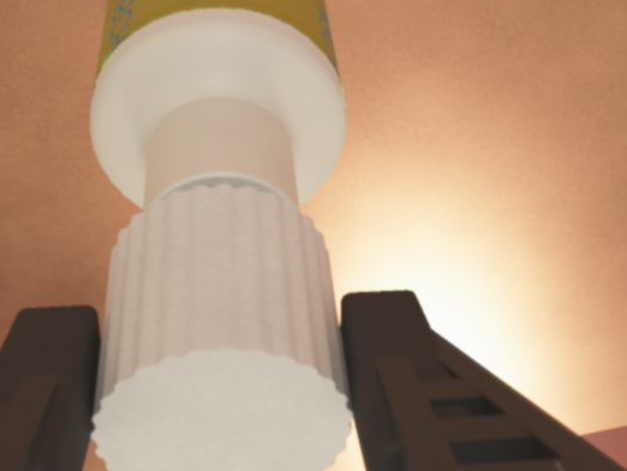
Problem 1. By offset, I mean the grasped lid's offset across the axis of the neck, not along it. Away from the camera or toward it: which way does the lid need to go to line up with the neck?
away
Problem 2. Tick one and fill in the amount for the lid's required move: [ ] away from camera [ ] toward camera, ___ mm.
Away from camera, 1.0 mm
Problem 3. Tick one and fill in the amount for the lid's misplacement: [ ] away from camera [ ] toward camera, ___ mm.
Toward camera, 1.0 mm
